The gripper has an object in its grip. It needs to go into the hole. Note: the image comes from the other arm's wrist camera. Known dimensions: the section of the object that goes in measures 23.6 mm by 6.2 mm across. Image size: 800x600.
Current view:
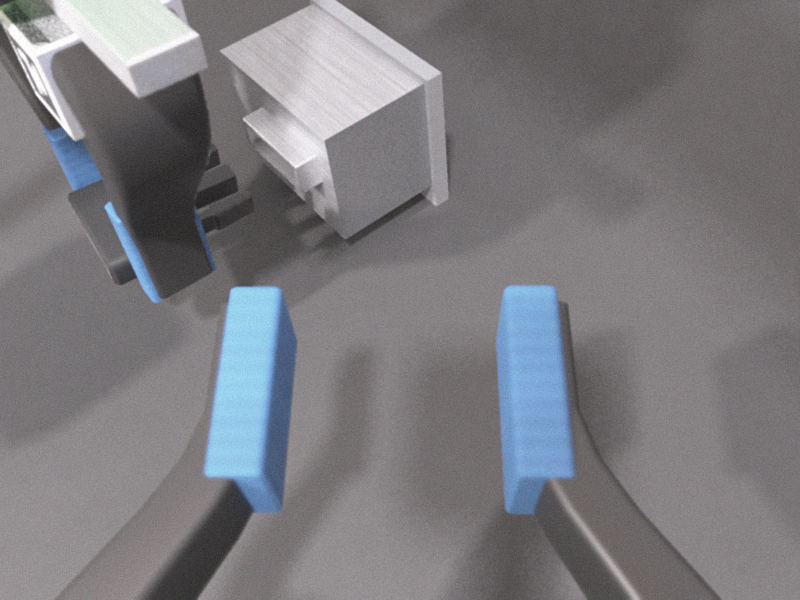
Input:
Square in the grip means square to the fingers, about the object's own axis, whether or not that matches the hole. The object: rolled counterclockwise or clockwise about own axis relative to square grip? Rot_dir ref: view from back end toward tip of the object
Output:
Clockwise
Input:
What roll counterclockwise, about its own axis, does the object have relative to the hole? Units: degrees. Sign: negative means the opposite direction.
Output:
-8.7
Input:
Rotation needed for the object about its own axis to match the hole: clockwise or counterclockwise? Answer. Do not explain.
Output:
Counterclockwise
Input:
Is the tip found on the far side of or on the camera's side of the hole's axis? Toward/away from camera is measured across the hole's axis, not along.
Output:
Camera's side
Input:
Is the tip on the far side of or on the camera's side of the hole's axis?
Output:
Camera's side
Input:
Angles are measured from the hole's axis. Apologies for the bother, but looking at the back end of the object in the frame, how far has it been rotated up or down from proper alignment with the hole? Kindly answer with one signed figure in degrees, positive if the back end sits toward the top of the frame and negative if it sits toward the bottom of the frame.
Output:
+5.4°
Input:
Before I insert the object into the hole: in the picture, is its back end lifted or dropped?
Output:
Lifted
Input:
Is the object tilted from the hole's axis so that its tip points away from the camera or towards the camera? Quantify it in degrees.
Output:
0.5° towards
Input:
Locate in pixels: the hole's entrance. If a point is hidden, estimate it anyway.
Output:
(271, 155)
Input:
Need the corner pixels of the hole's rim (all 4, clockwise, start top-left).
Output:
(245, 123), (293, 168), (299, 188), (251, 143)
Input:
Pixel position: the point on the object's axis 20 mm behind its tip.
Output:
(162, 208)
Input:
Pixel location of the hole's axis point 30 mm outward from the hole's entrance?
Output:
(174, 210)
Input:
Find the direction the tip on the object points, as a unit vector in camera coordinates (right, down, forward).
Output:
[0.83, -0.45, 0.34]
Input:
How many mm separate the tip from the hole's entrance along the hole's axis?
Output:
13.5 mm
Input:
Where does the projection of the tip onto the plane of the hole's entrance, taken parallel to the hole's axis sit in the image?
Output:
(277, 152)
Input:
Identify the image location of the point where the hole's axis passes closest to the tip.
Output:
(229, 179)
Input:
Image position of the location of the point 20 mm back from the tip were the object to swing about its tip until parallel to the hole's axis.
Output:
(166, 215)
